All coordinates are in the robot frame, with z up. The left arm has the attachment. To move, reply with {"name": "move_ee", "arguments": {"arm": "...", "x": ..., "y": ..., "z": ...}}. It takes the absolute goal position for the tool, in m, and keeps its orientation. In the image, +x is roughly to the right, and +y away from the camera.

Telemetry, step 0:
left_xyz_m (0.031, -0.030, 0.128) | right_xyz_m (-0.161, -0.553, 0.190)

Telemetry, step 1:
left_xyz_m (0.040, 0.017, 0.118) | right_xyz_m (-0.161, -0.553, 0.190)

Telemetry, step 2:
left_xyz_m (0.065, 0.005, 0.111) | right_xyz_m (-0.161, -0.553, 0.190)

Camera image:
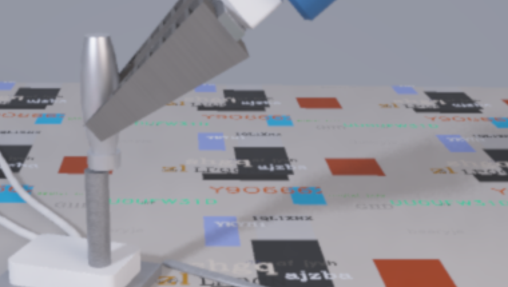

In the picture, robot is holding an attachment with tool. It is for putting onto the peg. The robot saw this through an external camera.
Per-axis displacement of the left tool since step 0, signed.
(0.034, 0.035, -0.017)
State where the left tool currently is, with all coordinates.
(0.065, 0.005, 0.111)
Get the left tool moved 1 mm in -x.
{"name": "move_ee", "arguments": {"arm": "left", "x": 0.064, "y": 0.005, "z": 0.111}}
